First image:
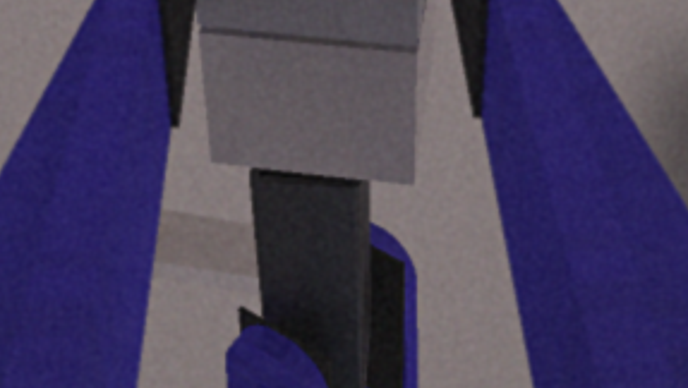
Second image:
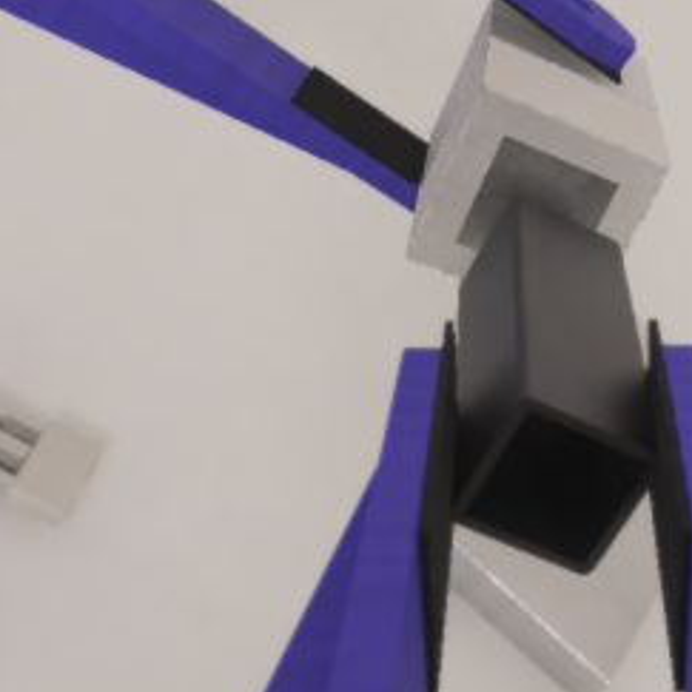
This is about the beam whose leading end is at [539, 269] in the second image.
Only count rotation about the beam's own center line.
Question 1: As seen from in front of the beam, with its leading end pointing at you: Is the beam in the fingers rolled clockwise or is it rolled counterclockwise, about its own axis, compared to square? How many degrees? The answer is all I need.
Counterclockwise, 29°
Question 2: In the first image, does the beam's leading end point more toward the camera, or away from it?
Toward
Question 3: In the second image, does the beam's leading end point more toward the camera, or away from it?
Away
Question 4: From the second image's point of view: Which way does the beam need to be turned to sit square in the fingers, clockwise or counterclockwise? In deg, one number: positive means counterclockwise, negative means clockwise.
29
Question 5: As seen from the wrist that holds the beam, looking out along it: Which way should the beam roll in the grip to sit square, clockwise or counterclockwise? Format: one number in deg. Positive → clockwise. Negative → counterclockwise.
-29
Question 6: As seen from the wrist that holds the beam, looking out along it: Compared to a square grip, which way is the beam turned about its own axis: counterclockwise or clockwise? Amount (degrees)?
Clockwise, 29°
